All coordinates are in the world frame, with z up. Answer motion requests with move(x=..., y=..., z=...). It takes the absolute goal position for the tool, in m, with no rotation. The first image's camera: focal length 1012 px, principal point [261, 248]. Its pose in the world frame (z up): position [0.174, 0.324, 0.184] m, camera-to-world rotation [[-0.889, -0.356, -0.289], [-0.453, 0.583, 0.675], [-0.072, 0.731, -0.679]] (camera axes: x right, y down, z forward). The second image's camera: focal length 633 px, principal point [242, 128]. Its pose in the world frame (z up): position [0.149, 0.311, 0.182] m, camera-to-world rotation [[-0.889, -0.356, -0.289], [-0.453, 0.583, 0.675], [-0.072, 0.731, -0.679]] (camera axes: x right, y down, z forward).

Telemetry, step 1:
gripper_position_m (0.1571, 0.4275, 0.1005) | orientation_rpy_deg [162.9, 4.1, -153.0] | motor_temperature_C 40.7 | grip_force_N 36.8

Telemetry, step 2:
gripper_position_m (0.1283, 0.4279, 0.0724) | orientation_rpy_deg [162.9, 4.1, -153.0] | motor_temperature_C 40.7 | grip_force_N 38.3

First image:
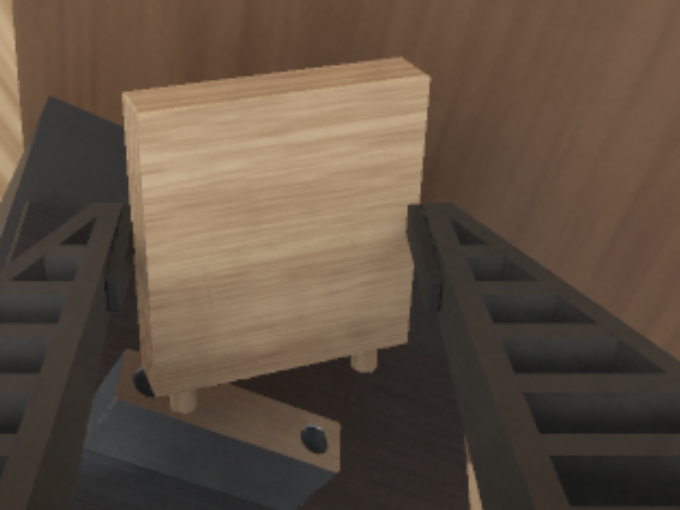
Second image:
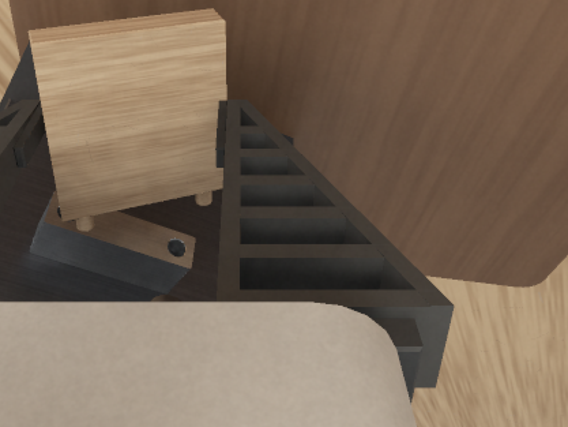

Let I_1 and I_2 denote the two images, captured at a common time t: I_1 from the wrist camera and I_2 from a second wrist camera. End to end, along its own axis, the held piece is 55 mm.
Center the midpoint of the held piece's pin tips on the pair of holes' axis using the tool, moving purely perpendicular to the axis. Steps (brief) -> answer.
Now at (0.1283, 0.4279, 0.0724)
Move by (0.0028, 0.0000, 0.0000)
x: 0.1283 + 0.0028 = 0.1311
y: 0.4279 + 0.0000 = 0.4279
z: 0.0724 + 0.0000 = 0.0724
Answer: move(x=0.1311, y=0.4279, z=0.0724)
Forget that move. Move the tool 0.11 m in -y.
move(x=0.1283, y=0.3179, z=0.0724)
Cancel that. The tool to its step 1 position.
move(x=0.1571, y=0.4275, z=0.1005)
